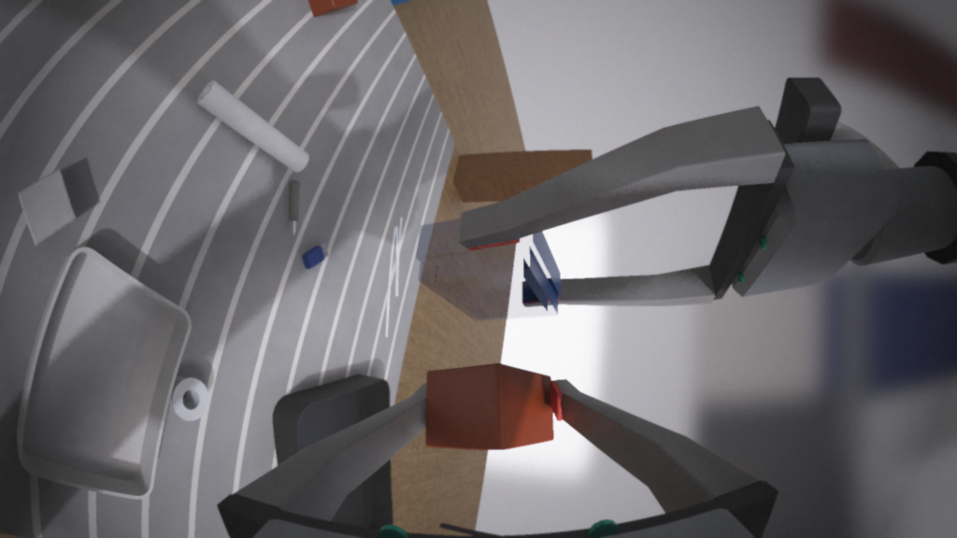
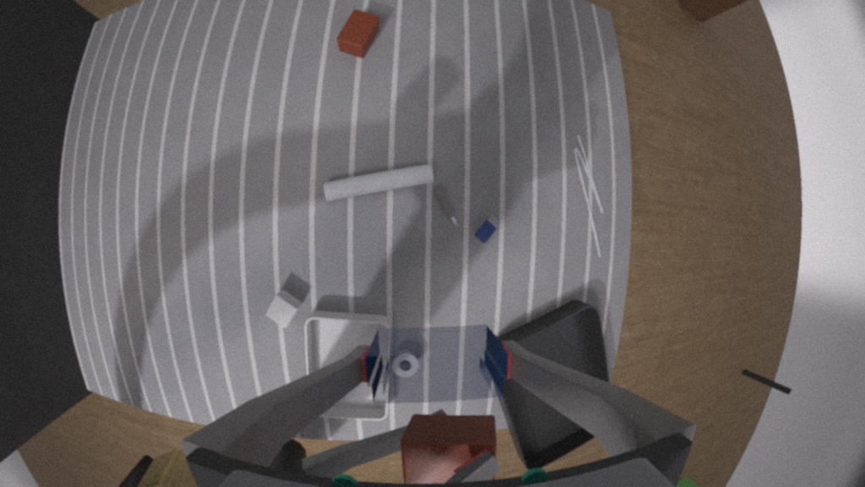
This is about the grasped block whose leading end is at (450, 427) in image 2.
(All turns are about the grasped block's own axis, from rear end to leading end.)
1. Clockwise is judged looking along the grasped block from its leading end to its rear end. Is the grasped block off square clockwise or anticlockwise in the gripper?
Clockwise
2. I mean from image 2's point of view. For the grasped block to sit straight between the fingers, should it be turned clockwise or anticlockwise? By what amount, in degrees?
Anticlockwise, 30°
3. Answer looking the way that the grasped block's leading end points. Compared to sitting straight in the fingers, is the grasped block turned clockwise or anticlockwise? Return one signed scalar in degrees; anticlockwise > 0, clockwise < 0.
30
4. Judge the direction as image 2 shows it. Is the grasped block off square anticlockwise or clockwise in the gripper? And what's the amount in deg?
Clockwise, 30°
